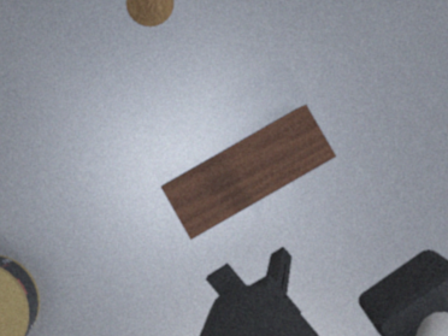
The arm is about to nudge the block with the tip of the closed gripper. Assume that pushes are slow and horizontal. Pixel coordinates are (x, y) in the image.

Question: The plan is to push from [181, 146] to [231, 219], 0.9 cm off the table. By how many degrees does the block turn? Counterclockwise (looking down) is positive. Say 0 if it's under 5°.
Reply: 42
